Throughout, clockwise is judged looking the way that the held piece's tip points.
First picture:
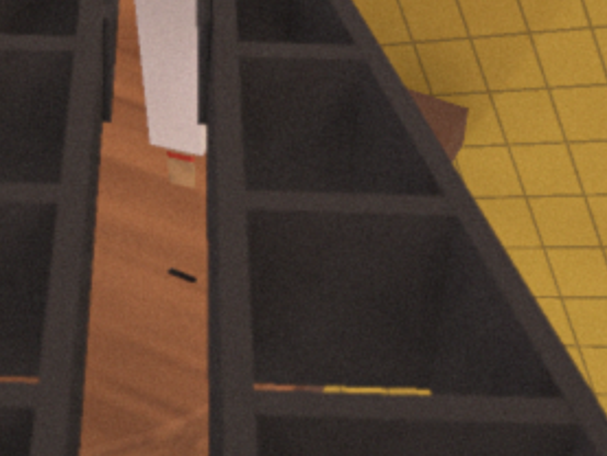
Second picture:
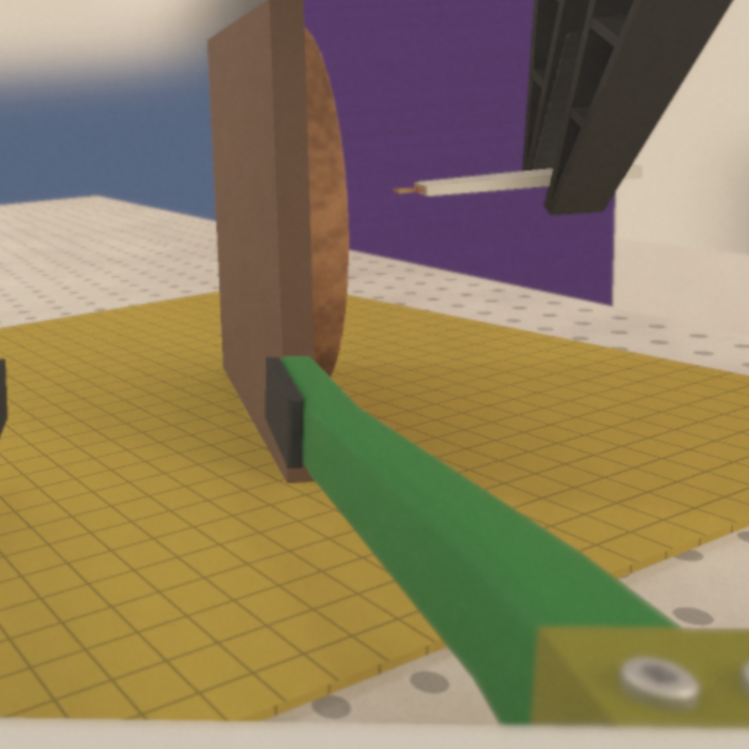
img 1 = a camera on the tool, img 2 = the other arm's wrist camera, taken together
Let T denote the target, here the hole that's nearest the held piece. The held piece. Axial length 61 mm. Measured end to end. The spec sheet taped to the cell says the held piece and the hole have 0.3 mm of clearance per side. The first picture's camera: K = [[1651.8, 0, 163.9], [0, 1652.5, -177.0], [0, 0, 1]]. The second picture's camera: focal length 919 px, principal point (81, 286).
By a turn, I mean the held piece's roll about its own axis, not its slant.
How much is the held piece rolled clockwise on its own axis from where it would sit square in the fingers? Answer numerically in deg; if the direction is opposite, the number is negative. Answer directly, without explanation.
23
